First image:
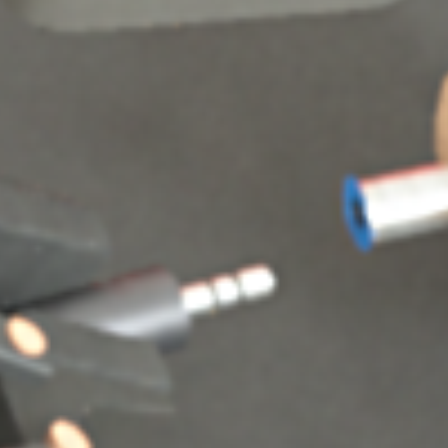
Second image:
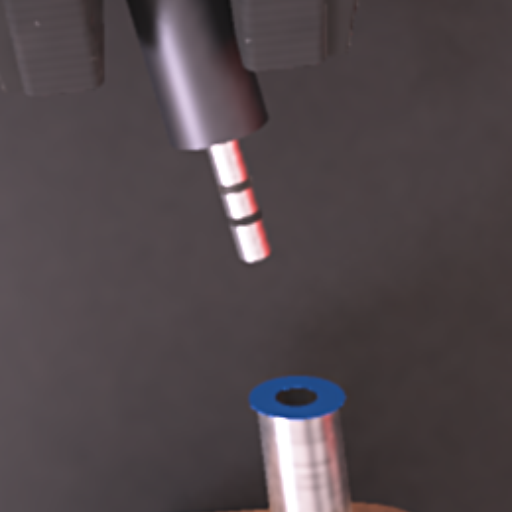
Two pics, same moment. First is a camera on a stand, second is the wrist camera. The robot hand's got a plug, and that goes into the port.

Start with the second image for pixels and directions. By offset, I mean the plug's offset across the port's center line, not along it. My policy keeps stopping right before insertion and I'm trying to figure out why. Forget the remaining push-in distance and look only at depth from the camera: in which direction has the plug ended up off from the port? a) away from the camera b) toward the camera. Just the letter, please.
a
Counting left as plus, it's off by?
2 mm
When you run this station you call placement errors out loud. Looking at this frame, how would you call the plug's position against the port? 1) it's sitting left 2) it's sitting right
1
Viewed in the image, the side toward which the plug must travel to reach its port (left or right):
Right
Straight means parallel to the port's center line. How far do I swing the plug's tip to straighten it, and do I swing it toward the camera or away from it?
8.6°, toward the camera
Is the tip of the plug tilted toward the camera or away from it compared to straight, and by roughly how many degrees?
Away from the camera, 8.6°
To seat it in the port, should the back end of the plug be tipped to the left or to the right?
right
